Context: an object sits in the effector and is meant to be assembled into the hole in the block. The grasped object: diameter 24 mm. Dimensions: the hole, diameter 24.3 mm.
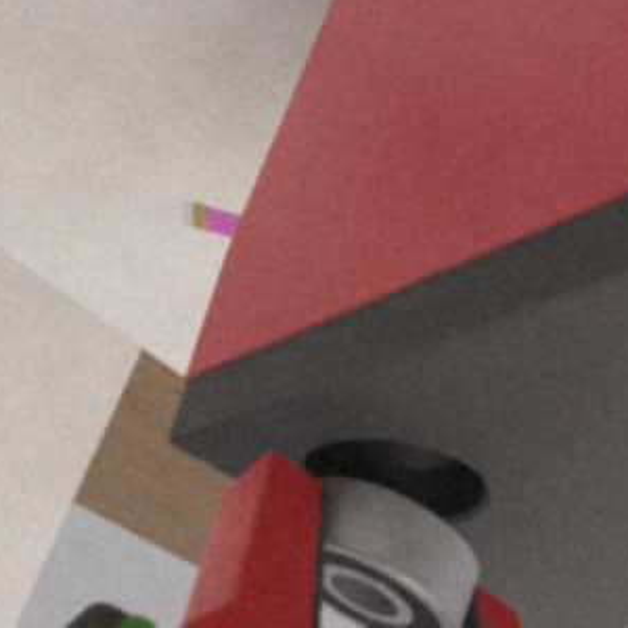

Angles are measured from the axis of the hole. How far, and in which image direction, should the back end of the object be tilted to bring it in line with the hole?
16° to the right
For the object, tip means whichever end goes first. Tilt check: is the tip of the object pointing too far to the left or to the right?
right
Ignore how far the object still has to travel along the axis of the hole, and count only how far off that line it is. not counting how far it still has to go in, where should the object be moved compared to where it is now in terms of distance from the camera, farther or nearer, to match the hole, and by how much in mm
nearer, 1.9 mm
